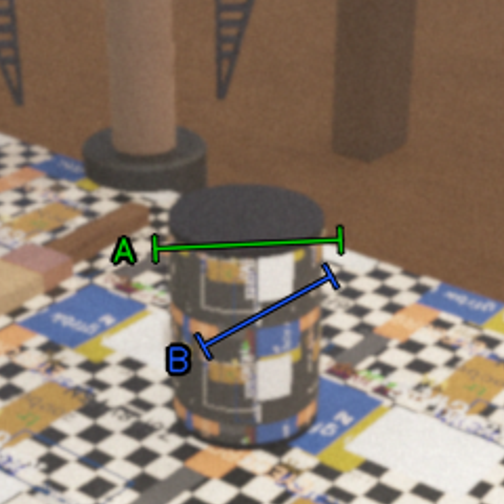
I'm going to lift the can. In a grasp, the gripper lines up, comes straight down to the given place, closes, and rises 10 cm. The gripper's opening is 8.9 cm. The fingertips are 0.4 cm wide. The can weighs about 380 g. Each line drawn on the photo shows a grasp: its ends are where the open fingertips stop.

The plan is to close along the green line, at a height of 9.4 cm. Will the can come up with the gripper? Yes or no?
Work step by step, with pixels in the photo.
Open fingertips: (155, 248) and (340, 239)
Way in: clear.
The fingers overlap it by 1.6 cm from their tips.
Width at the pads: 7.3 cm
Once gripped, the pads press on it head-on.
Weight: about 380 g
Center of mass: (246, 317), 0.1 cm horizontally from the middle of where it's gripped
The pads can hold that.
Answer: Yes
